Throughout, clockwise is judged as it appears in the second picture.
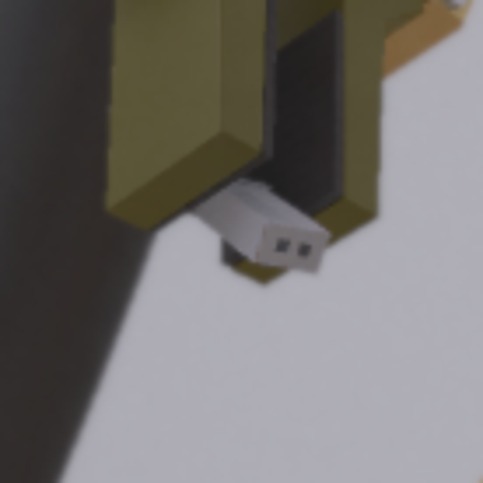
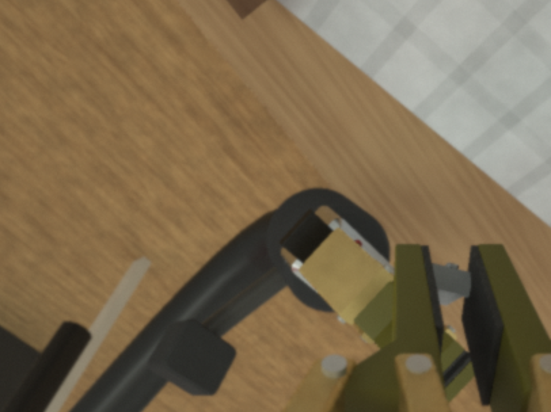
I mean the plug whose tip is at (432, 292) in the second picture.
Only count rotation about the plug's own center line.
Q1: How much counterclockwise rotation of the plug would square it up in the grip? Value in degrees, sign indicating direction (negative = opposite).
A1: 13
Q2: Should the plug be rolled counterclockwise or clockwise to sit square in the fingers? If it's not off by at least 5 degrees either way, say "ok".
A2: counterclockwise
